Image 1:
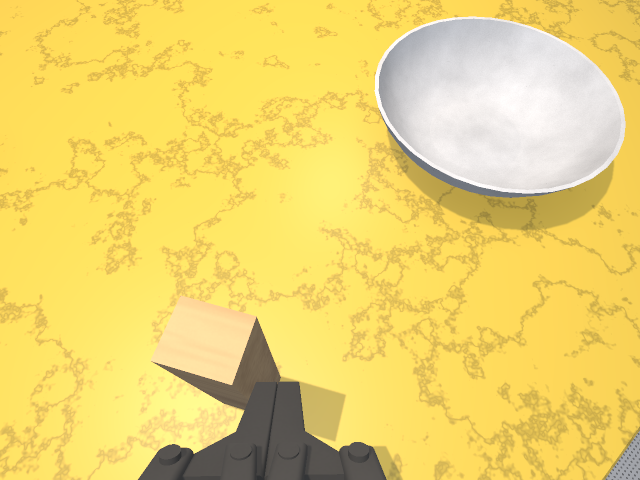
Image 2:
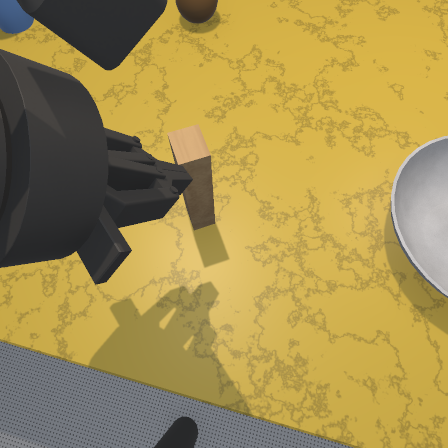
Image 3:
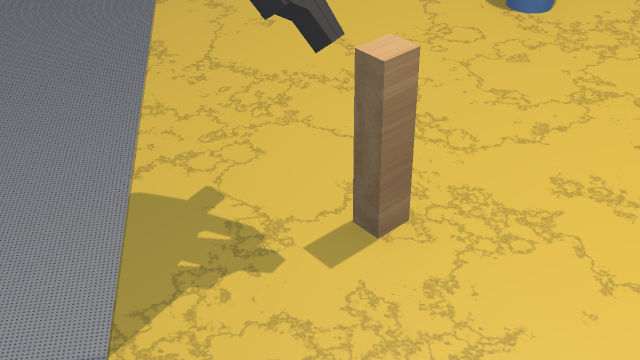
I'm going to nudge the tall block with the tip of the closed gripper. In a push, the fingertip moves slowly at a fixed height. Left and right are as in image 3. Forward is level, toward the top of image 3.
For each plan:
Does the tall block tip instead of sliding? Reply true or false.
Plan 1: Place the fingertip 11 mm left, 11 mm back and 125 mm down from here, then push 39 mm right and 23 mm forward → false
